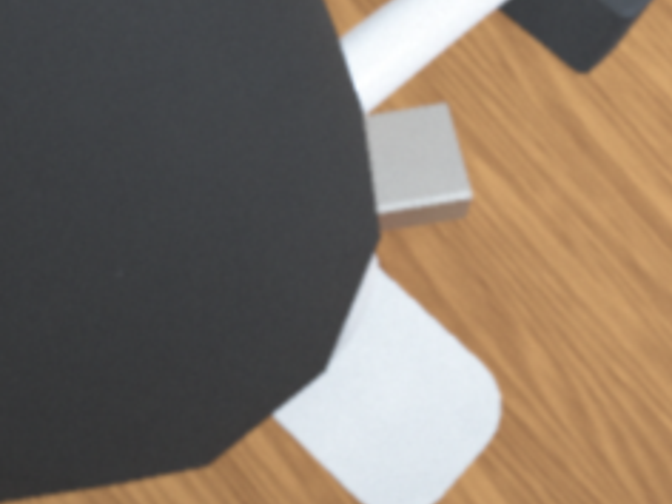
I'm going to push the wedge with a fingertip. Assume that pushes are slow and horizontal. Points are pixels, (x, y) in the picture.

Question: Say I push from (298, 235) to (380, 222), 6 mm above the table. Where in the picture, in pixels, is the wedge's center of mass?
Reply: (398, 178)

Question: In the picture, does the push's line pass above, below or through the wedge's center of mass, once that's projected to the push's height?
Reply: Below it

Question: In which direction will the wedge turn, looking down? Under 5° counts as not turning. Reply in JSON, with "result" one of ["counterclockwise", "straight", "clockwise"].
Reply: {"result": "counterclockwise"}
